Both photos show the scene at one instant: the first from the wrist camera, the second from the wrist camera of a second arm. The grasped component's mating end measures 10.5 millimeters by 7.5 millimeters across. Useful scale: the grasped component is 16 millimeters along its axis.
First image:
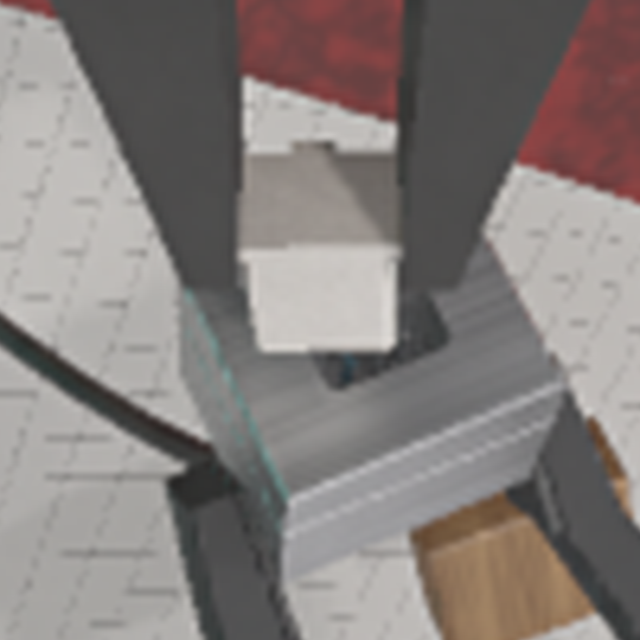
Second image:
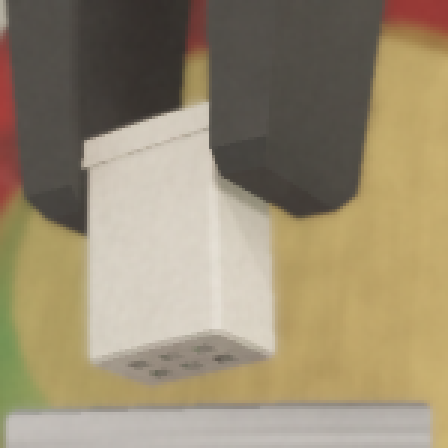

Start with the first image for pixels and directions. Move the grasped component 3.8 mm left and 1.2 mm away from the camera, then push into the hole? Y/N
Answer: No. That move goes the wrong way. Tilt the grasped component's back end 6 degrees right and 4 degrees toward the camera, pivoting on its tip. Twist it 25 degrees counterclockwise, as seen from its back end. Shift the grasped component 3.8 mm right and 1.2 mm away from the camera. Then slide it straight in.
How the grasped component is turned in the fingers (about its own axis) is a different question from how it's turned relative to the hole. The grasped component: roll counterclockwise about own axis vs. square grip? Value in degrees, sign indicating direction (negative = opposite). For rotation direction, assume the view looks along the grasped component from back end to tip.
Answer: 0
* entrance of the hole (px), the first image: (371, 325)
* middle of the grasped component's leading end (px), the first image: (325, 308)
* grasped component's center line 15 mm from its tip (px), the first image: (314, 207)
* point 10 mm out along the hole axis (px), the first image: (380, 273)
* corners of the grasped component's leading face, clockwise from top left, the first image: (259, 268), (392, 265), (393, 350), (257, 353)
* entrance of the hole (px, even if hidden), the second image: (237, 428)
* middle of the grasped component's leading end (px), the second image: (182, 361)
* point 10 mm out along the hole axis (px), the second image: (239, 279)
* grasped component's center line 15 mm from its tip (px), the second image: (178, 157)
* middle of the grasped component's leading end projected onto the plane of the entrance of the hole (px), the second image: (181, 431)
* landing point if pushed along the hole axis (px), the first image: (322, 332)
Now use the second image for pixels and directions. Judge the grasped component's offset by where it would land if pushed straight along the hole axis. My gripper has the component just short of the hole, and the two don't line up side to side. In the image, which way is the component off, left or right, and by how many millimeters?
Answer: Left, 3.7 mm
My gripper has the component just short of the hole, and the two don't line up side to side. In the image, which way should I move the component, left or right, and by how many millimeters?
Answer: Right, 3.7 mm
